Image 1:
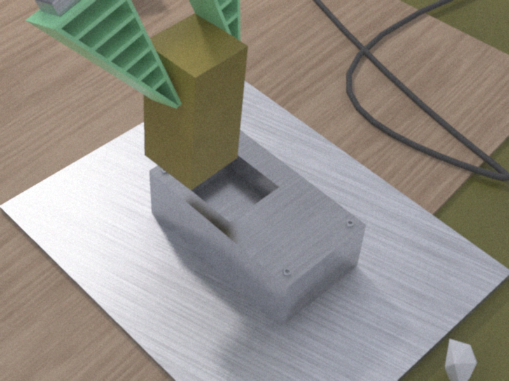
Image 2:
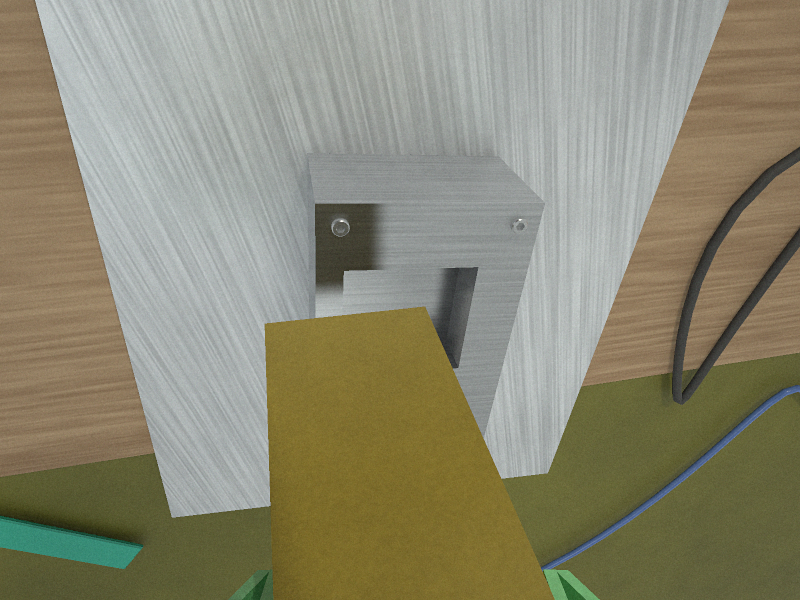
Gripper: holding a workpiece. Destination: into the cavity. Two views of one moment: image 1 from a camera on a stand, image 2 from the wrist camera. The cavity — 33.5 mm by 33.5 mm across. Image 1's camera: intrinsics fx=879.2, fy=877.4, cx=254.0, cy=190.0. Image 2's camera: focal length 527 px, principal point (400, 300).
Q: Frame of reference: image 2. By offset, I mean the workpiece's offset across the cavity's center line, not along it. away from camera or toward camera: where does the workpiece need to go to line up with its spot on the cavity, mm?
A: away from camera, 13 mm
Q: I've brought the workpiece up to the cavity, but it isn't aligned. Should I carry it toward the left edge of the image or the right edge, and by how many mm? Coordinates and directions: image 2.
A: The right edge, 16 mm
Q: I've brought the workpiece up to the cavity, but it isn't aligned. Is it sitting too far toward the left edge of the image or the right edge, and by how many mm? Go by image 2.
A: The left edge, 16 mm
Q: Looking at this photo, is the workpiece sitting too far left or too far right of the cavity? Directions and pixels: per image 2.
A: It's sitting too far left.
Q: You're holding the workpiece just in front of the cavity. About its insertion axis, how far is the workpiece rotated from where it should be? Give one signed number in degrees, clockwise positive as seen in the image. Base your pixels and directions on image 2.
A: -3.1°
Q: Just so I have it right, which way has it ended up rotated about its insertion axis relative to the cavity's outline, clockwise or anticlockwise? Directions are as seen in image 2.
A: Anticlockwise
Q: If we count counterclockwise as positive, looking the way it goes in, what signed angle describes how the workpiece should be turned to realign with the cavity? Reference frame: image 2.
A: -3.1°
